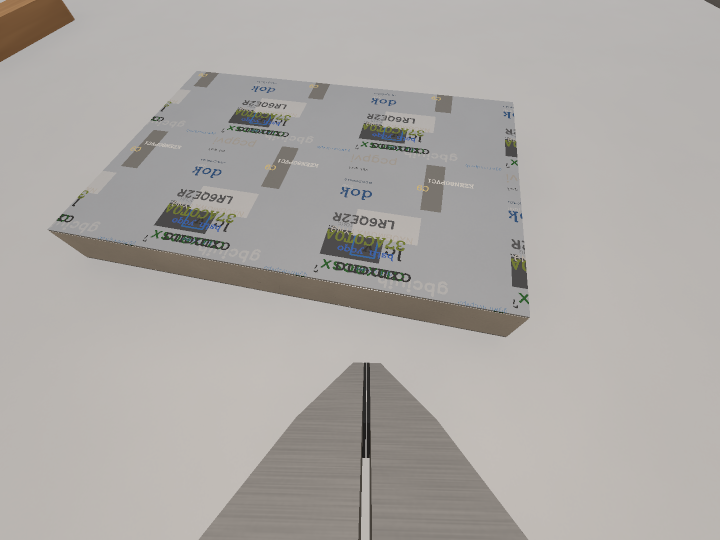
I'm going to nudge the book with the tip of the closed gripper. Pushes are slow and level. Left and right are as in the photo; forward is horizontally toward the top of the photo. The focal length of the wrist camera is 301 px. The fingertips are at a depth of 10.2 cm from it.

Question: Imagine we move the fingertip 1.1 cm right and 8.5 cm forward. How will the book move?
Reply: It slides, and turns counterclockwise by about 20° (seen from above).

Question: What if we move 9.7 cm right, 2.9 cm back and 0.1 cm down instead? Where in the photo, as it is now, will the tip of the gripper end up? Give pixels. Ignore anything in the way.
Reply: (705, 481)

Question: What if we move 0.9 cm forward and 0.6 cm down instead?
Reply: (366, 355)
